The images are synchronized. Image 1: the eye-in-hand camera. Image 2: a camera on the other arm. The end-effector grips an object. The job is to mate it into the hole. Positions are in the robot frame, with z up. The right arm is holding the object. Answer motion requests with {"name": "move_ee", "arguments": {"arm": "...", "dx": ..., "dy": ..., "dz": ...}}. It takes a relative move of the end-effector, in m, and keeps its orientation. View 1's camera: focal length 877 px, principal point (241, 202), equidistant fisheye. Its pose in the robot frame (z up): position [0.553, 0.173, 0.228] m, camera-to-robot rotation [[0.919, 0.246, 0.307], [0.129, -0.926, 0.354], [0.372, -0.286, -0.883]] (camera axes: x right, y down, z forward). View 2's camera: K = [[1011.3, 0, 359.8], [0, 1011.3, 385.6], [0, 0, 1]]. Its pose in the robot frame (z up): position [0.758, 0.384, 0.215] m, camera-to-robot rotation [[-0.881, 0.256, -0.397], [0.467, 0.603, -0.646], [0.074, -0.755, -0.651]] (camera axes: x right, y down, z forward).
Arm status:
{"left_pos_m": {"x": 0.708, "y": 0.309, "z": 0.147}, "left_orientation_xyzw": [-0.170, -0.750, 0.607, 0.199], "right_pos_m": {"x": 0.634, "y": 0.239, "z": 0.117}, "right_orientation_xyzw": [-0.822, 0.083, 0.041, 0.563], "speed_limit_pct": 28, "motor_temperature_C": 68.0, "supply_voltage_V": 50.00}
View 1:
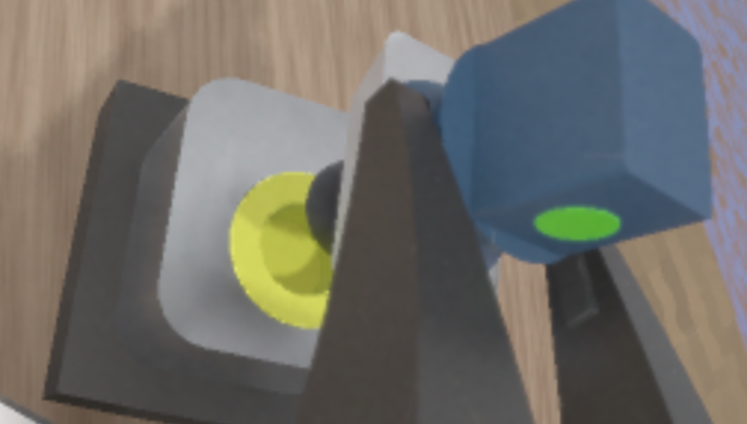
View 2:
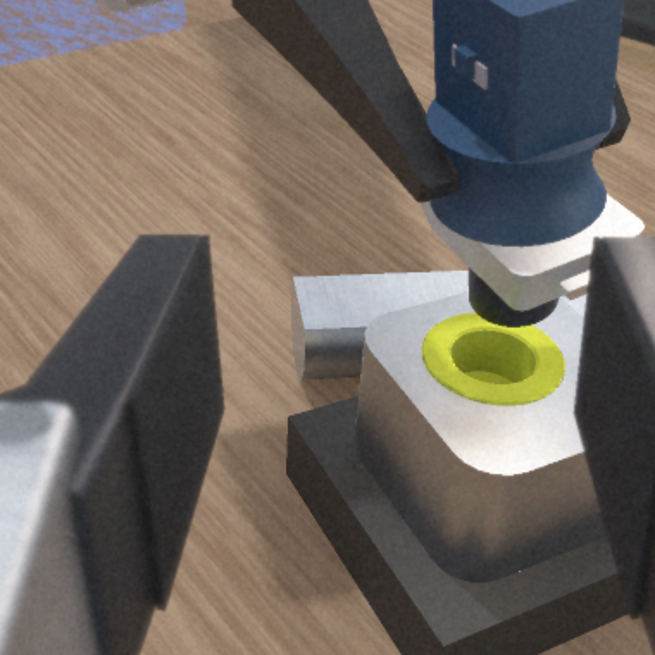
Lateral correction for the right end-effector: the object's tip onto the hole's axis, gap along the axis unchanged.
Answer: {"name": "move_ee", "arguments": {"arm": "right", "dx": 0.000, "dy": -0.002, "dz": 0.000}}
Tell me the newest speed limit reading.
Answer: 28%
